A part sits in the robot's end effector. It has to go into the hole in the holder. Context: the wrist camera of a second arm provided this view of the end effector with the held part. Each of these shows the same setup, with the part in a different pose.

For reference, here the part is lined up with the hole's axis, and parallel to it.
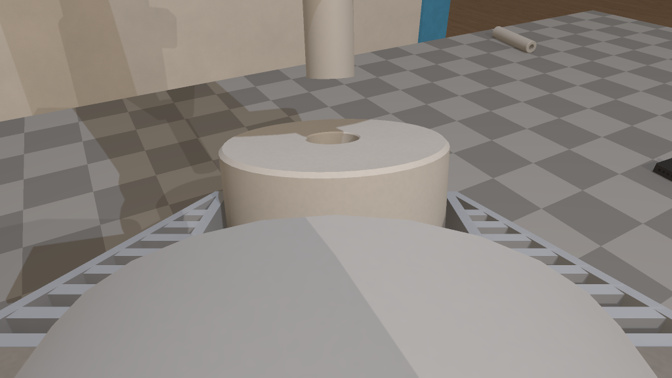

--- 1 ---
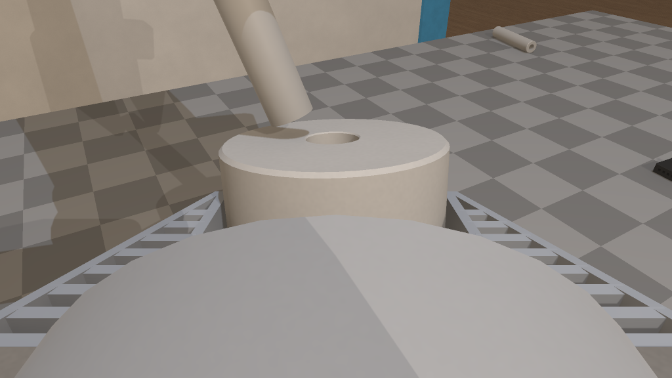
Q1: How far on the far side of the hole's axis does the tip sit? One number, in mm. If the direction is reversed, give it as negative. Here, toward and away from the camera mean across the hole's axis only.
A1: 3.5
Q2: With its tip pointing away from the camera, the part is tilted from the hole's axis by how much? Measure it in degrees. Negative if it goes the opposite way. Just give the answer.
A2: 3
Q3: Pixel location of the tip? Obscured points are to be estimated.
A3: [291, 116]
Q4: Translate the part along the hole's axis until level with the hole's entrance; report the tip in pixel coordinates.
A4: [293, 135]
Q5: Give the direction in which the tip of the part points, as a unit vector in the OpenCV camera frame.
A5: [0.36, 0.85, 0.38]

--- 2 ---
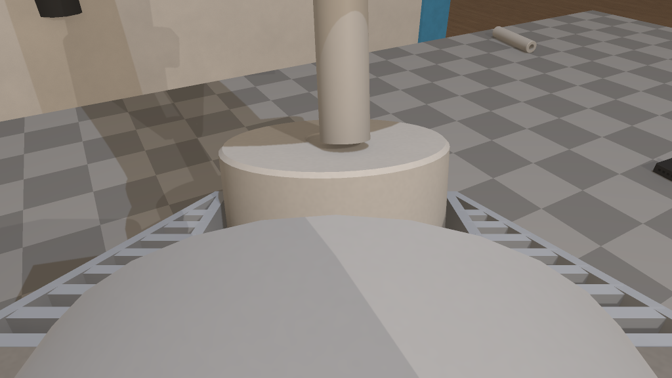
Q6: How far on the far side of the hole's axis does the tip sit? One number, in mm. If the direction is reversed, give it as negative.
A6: -7.8
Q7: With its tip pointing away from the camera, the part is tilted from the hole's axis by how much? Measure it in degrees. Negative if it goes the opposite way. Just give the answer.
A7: -3
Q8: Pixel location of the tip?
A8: [345, 139]
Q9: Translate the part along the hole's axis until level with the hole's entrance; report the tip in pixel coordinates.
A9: [345, 146]
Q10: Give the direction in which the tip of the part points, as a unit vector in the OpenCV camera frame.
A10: [0.04, 0.96, 0.29]

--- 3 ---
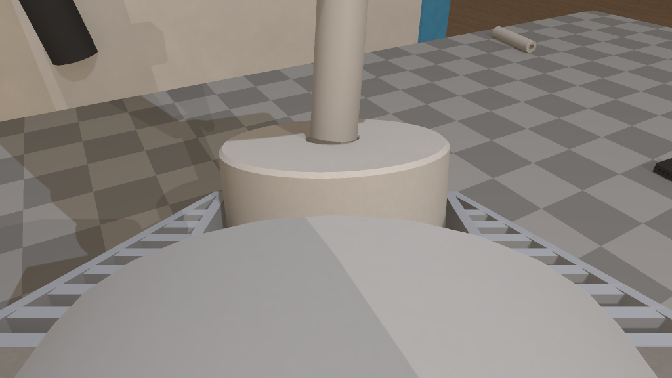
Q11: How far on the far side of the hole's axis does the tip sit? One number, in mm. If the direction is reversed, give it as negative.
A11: -1.8
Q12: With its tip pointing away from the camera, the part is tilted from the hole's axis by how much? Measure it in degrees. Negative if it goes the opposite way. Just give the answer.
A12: -1
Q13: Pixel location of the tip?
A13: [333, 136]
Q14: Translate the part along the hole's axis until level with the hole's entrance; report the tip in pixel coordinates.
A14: [333, 139]
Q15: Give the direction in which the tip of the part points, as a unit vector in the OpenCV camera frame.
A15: [-0.07, 0.95, 0.31]

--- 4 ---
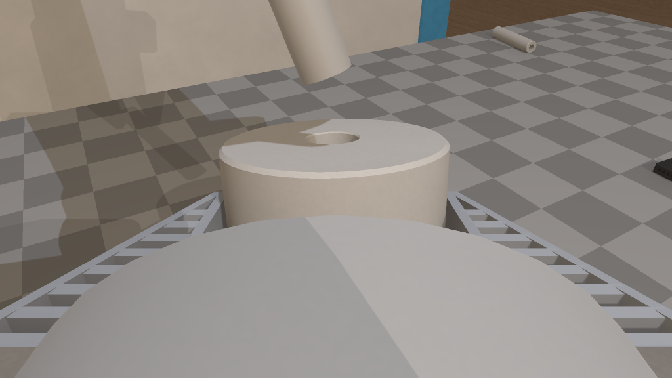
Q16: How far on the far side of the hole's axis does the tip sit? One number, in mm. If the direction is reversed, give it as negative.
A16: -7.6
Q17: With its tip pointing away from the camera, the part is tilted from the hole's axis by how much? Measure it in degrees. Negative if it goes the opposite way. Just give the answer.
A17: 5
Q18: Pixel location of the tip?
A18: [326, 74]
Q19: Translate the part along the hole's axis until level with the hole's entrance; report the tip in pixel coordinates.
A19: [329, 146]
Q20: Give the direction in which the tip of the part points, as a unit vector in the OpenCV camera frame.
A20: [0.35, 0.85, 0.40]

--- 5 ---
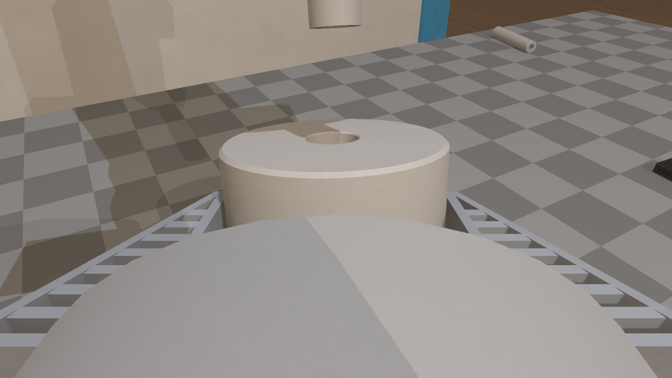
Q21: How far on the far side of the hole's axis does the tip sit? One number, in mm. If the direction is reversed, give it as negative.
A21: -4.1
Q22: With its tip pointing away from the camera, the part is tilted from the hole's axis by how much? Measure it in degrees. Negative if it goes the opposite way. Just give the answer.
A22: -2
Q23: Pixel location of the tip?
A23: [335, 26]
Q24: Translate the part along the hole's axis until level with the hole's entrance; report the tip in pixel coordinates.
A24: [338, 142]
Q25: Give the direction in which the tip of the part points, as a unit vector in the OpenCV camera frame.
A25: [0.05, 0.95, 0.30]

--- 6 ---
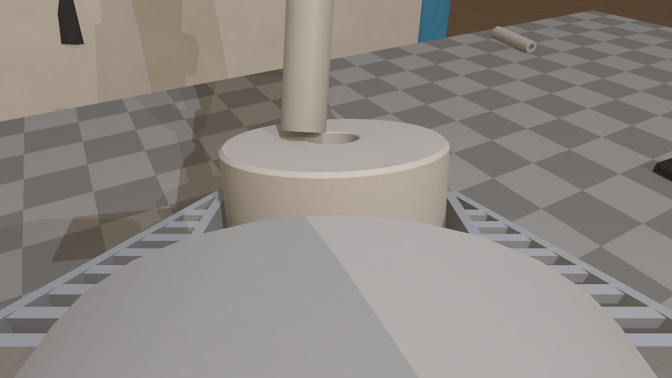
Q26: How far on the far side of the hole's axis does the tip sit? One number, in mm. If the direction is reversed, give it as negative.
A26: 2.1
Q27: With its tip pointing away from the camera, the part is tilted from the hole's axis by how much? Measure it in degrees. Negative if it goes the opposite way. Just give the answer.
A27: -10
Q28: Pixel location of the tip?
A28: [303, 131]
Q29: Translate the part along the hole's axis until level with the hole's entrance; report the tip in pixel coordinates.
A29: [303, 136]
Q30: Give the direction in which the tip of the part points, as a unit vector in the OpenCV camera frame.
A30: [-0.06, 0.99, 0.16]

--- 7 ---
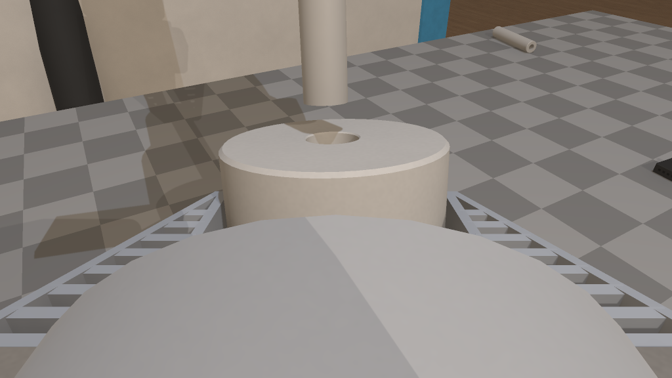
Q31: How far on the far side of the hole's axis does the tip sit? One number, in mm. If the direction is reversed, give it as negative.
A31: 5.6
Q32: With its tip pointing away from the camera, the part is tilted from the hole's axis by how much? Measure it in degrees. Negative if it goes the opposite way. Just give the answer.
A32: 0
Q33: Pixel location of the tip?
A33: [325, 102]
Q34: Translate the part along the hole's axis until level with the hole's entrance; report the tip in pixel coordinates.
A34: [326, 131]
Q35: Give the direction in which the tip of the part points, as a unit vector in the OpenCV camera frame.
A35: [0.03, 0.94, 0.33]
